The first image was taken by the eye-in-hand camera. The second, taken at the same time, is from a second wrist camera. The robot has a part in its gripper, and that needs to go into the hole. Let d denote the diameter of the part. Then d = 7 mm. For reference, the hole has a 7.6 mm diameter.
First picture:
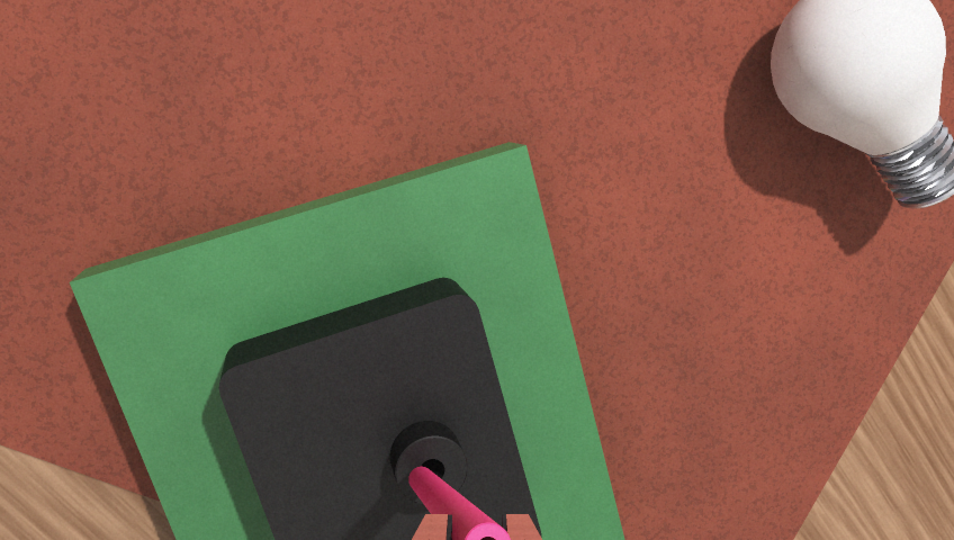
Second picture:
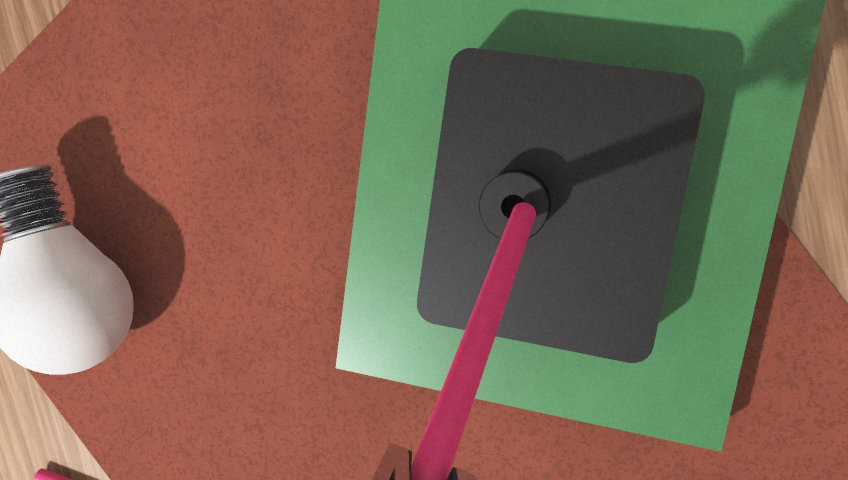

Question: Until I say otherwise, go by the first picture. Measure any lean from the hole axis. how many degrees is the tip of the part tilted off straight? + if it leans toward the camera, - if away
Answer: -21°

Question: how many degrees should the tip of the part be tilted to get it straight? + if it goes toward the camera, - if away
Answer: +21°

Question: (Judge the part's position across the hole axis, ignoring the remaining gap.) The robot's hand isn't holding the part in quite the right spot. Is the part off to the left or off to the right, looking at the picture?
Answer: It's off to the left.

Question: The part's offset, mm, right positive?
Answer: -3.7 mm
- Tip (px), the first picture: (421, 479)
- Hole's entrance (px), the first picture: (431, 471)
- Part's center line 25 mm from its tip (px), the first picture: (428, 487)
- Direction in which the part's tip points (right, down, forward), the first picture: [-0.15, 0.17, 0.97]
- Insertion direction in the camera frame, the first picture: [-0.22, -0.20, 0.95]
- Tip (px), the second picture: (524, 212)
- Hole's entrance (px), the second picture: (513, 207)
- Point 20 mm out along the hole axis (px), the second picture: (506, 214)
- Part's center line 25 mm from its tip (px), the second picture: (508, 255)
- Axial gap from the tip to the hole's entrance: 0.37 cm
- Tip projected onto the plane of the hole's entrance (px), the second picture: (525, 211)
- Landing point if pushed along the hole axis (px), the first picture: (419, 473)
